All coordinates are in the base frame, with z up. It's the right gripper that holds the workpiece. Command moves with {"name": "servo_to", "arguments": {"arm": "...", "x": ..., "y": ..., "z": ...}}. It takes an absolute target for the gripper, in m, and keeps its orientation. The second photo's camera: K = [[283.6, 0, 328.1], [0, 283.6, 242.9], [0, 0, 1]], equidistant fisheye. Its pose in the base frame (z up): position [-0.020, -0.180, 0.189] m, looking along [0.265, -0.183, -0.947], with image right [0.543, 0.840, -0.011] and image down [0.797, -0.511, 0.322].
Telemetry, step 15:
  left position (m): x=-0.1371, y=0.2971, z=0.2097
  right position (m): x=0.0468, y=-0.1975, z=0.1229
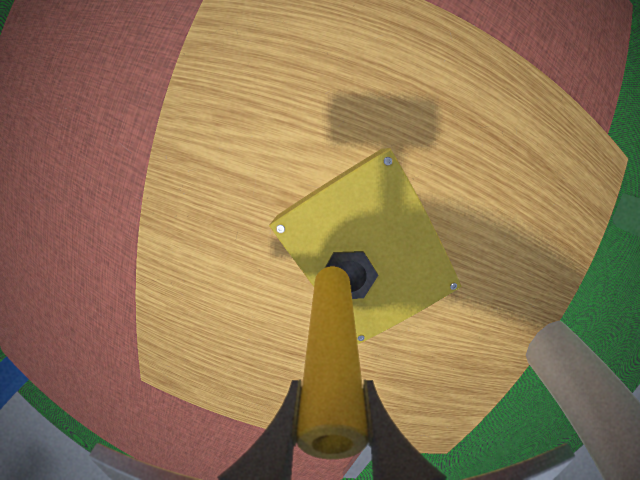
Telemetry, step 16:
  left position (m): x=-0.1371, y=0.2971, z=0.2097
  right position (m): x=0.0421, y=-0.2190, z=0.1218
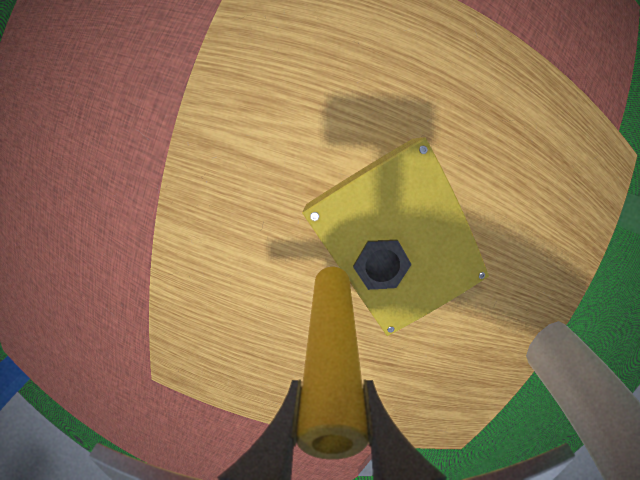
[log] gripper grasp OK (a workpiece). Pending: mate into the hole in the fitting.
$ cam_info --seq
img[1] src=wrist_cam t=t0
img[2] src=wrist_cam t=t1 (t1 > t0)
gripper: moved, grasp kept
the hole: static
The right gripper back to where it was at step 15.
{"name": "servo_to", "arguments": {"arm": "right", "x": 0.0468, "y": -0.1975, "z": 0.1229}}
